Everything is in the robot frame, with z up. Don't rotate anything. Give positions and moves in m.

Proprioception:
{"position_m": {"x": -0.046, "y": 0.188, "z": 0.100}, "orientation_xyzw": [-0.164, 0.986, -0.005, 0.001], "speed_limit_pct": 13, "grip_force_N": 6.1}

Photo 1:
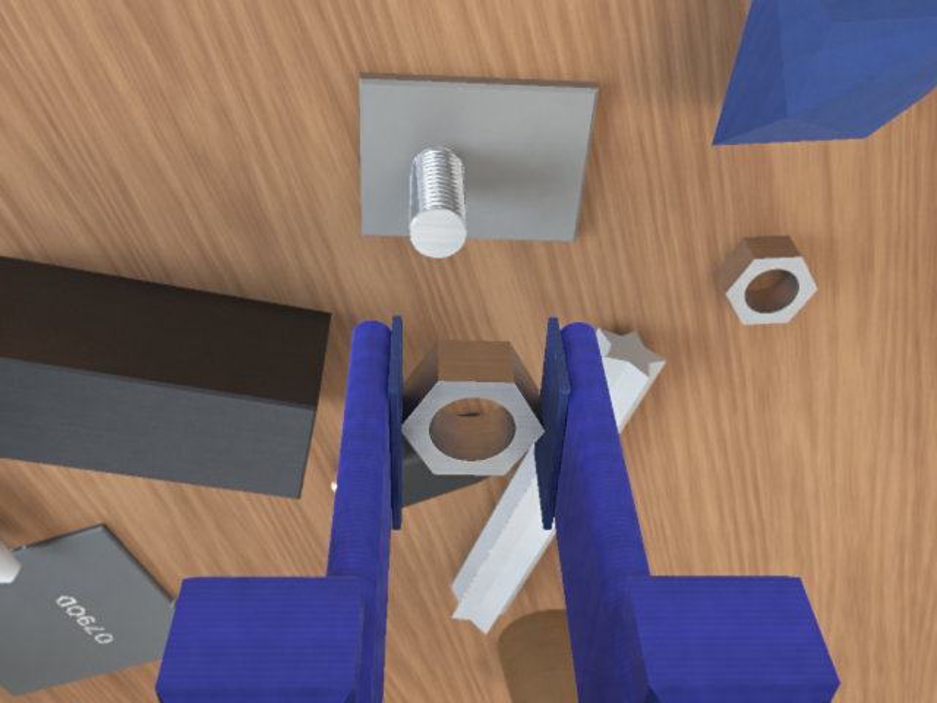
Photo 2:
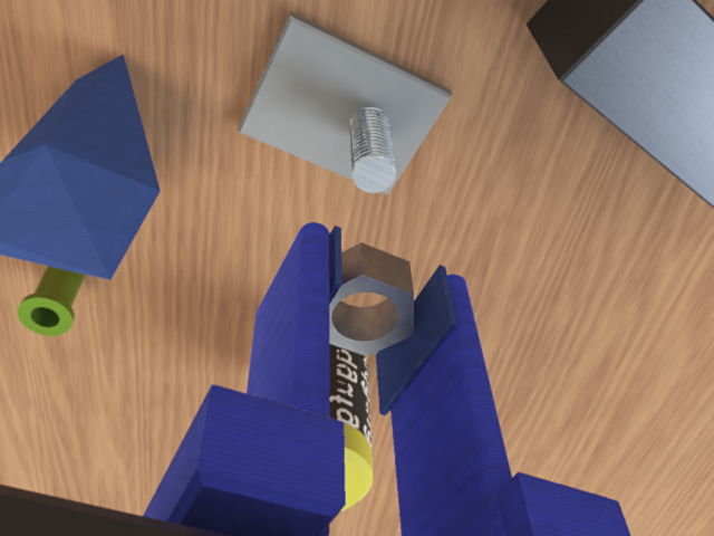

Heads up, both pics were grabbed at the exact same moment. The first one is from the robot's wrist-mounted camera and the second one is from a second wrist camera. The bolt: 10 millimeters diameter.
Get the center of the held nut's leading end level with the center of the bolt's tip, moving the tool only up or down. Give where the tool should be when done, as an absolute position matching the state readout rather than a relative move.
{"x": -0.046, "y": 0.188, "z": 0.062}

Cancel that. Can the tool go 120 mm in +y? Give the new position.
{"x": -0.046, "y": 0.308, "z": 0.100}

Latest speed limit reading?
13%
